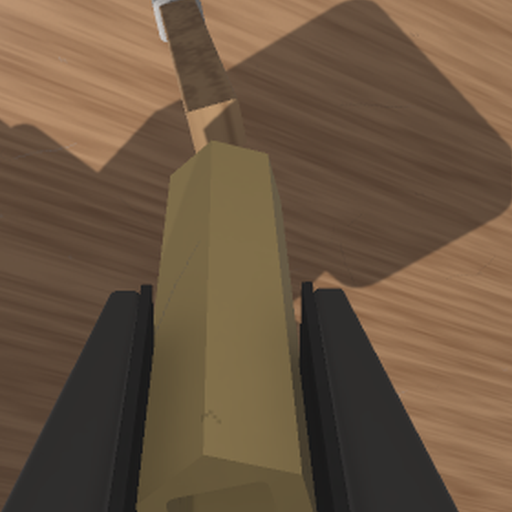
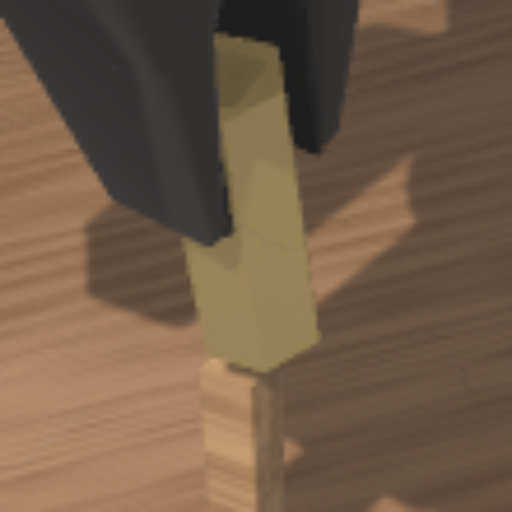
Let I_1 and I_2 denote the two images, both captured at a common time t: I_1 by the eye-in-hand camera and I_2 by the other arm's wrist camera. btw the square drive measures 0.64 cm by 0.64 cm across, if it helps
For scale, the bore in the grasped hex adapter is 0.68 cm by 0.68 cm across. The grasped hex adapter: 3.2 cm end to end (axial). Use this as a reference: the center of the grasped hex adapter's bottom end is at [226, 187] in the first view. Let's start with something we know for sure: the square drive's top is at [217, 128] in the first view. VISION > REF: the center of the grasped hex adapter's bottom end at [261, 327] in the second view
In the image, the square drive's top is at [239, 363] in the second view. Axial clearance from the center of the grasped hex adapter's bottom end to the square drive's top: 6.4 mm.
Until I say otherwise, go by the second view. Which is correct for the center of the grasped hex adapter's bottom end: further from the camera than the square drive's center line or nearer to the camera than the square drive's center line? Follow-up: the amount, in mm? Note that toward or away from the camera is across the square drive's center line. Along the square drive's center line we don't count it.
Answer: nearer, 2.5 mm
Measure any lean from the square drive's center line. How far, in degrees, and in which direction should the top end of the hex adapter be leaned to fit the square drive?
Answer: 5° to the right
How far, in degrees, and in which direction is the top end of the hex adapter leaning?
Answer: 5° to the left
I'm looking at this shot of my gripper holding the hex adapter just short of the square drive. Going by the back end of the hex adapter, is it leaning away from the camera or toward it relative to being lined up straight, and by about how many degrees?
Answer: Toward the camera, 10°
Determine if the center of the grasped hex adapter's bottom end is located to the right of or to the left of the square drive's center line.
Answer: right
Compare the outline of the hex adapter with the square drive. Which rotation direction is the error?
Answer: Counterclockwise
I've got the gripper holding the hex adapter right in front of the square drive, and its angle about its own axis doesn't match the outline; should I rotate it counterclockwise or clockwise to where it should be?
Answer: Rotate it 3° clockwise.
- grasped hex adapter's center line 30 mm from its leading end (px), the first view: [228, 489]
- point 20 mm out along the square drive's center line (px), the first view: [256, 245]
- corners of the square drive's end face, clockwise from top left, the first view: [186, 112], [237, 98], [247, 143], [197, 158]
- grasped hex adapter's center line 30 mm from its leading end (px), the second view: [220, 97]
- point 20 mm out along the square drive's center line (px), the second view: [230, 200]
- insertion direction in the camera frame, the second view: [0.12, 0.79, 0.60]
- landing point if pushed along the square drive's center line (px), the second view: [263, 377]
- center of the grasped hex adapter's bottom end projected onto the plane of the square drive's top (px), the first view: [216, 154]
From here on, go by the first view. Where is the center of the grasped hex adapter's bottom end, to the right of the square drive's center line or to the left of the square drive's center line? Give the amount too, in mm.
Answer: left, 1.1 mm
